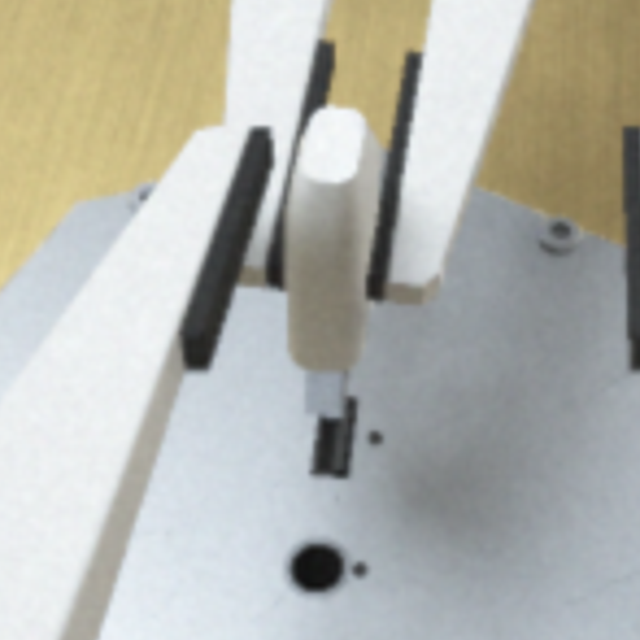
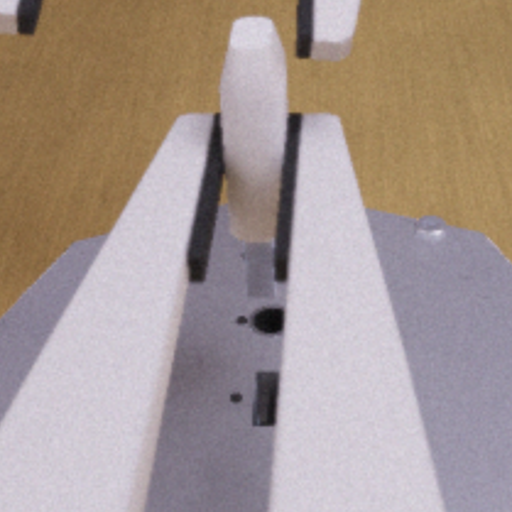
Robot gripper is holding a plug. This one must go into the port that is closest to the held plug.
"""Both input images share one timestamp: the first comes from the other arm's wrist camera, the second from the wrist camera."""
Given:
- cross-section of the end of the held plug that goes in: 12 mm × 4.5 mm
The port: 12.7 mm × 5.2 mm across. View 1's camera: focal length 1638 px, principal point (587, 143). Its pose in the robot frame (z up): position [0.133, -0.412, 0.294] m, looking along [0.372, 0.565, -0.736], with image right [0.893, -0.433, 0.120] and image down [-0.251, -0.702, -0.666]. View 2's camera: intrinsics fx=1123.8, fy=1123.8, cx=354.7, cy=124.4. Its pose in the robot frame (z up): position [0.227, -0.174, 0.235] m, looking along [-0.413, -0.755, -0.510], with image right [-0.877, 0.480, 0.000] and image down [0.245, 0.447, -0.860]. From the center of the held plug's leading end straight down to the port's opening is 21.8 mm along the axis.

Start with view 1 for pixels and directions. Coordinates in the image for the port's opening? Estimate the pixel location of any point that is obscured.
(334, 435)

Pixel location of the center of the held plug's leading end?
(331, 375)

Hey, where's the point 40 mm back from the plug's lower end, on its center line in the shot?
(333, 159)

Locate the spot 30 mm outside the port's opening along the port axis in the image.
(336, 302)

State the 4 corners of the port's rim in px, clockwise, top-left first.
(320, 394), (359, 397), (349, 479), (309, 476)

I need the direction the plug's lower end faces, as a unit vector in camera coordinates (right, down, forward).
[-0.12, 0.67, 0.74]

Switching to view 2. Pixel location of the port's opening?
(268, 397)

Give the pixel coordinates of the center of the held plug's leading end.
(264, 274)

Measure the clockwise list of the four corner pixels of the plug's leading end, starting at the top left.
(252, 251), (280, 251), (275, 298), (246, 298)

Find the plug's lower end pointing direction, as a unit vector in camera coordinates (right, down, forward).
[0.00, 0.86, 0.51]

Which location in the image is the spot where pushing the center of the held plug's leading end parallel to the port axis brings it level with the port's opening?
(269, 376)

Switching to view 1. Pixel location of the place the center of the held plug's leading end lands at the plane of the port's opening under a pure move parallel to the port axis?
(330, 468)

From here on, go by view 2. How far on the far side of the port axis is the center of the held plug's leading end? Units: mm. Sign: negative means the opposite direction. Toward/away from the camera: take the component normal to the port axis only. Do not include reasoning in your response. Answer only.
5.0

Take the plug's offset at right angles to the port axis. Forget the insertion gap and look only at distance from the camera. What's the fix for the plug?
Move it toward the camera.
